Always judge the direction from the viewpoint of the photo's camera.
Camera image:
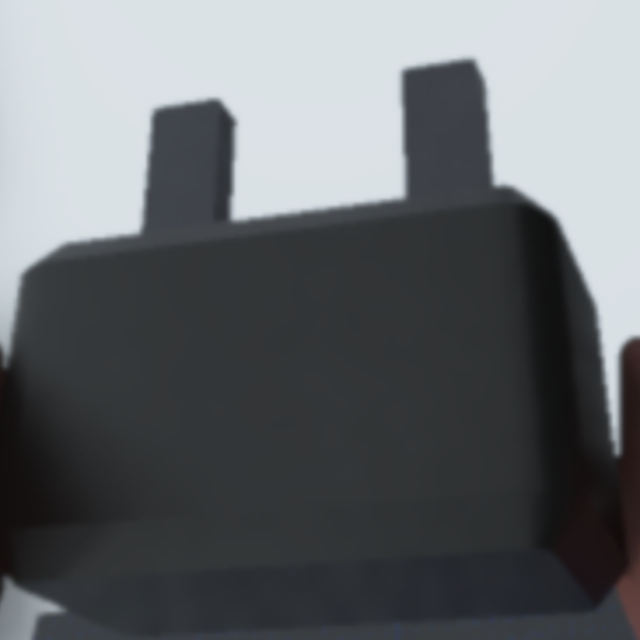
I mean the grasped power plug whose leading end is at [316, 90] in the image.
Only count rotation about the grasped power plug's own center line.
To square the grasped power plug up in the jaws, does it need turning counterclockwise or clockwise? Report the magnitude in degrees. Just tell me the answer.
clockwise, 18 deg

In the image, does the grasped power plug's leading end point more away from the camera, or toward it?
away

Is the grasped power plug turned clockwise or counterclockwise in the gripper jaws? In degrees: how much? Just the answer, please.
counterclockwise, 18 deg
